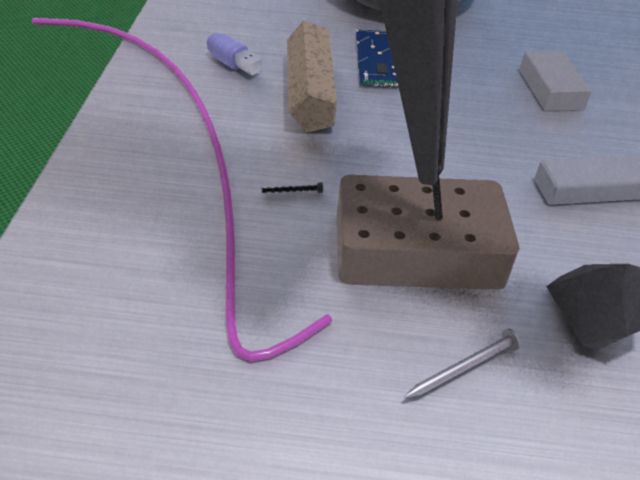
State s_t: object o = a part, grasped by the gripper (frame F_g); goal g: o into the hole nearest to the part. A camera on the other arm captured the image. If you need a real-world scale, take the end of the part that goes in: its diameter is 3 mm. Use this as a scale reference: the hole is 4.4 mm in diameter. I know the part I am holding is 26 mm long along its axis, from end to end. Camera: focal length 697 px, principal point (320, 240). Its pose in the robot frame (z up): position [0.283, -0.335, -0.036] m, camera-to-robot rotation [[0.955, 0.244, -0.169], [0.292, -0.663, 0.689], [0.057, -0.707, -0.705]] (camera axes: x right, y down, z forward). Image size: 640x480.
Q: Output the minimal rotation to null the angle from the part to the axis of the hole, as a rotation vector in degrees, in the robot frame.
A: [-4, 13, 0]
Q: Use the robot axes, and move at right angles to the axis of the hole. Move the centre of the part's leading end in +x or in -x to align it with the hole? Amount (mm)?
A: 3.6 mm -x
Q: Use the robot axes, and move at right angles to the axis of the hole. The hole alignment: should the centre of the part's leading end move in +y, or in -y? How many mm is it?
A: 2.6 mm +y
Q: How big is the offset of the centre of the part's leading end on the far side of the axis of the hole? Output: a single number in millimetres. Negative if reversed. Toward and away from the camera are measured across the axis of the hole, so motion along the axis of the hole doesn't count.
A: -2.7
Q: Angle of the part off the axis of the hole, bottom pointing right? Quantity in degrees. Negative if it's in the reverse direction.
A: 13
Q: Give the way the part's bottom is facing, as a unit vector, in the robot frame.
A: [0.23, 0.06, -0.97]
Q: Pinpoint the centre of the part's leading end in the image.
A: (439, 218)
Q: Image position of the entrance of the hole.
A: (430, 212)
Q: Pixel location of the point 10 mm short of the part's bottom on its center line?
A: (437, 198)
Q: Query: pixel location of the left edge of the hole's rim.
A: (425, 211)
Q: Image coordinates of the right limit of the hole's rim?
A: (436, 213)
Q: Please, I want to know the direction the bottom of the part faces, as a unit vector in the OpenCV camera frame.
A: [0.18, 0.70, 0.69]
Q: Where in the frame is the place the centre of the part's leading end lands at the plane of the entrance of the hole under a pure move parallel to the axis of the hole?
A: (438, 219)
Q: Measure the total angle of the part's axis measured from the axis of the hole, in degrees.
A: 14
